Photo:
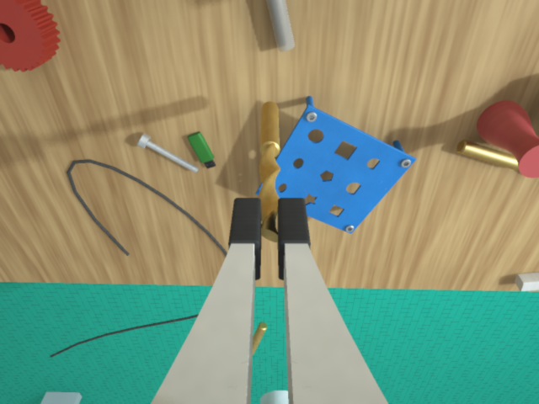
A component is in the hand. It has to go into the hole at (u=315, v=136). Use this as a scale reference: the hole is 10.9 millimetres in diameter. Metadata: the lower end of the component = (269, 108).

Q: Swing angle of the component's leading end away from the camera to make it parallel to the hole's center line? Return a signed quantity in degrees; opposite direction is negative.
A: 1

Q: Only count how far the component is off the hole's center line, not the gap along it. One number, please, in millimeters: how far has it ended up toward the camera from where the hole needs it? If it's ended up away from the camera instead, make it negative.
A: +26.2 mm

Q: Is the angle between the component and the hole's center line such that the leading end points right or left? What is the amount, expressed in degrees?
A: left, 2 degrees

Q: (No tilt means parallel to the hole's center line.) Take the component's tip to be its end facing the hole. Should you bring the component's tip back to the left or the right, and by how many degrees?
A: The right, 2°
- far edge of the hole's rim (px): (315, 143)
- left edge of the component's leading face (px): (263, 108)
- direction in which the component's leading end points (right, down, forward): [0.00, -0.63, 0.78]
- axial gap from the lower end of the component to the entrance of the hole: 9.9 mm
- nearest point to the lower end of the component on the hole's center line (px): (316, 143)
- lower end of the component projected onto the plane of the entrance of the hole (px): (270, 102)
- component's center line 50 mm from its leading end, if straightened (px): (266, 148)
